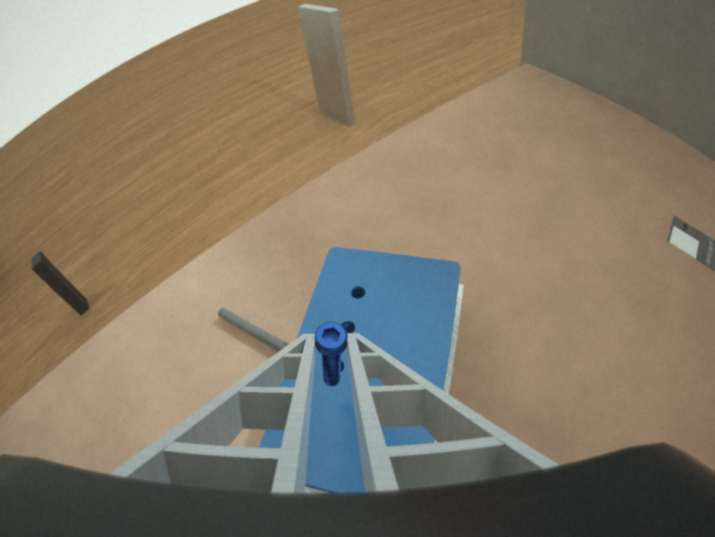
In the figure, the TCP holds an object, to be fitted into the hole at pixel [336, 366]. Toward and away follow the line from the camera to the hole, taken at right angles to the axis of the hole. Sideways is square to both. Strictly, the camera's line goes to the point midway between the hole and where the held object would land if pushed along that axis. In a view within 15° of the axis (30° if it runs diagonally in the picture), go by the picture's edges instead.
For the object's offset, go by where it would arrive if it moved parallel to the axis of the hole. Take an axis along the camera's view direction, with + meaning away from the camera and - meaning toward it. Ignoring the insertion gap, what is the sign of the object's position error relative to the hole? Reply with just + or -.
-
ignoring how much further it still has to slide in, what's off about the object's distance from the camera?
it's too close
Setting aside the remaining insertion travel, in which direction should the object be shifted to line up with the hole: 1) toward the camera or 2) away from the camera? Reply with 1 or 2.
2
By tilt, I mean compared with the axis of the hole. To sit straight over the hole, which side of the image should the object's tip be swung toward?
Right
